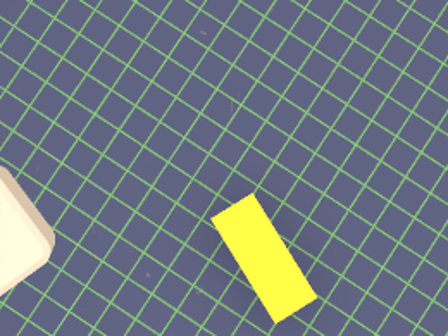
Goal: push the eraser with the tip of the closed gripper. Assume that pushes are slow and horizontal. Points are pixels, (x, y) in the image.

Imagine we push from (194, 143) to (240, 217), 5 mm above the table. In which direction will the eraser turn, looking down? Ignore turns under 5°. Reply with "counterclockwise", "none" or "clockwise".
none
